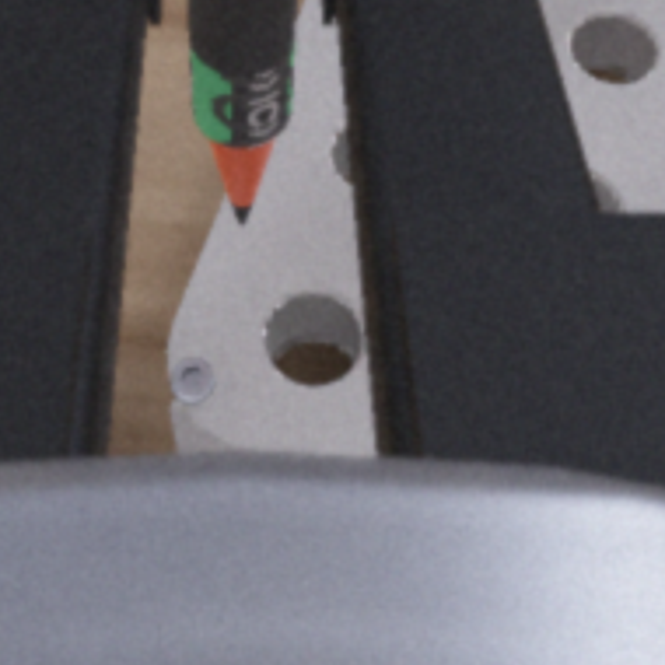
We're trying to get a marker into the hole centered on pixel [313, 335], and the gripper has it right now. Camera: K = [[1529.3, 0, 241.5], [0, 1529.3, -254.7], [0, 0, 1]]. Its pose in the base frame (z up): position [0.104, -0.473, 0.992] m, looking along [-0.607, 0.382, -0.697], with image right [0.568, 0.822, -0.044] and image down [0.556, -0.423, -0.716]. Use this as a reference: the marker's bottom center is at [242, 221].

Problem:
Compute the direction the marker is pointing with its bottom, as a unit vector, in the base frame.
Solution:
[-0.03, -0.04, -1.00]
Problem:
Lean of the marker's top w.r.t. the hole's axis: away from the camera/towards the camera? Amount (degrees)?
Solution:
0°
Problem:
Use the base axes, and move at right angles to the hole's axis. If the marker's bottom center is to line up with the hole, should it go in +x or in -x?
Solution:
+x
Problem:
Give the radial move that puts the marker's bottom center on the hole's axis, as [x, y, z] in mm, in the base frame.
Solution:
[13.8, 1.4, 0.0]
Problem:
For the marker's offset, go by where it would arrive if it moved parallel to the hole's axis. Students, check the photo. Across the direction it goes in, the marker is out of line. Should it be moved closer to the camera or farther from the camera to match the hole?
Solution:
Closer
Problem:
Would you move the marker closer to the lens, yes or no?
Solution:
Yes
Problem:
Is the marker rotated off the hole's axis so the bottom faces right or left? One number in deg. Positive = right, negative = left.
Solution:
-3
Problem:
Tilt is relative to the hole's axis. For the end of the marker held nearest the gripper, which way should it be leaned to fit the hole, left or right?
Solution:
left
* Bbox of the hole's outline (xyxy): [264, 288, 362, 384]
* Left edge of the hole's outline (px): [264, 338]
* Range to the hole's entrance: 21.7 cm
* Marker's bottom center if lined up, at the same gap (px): [312, 295]
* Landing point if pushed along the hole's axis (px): [245, 262]
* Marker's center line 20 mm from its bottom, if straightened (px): [234, 140]
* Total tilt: 3°
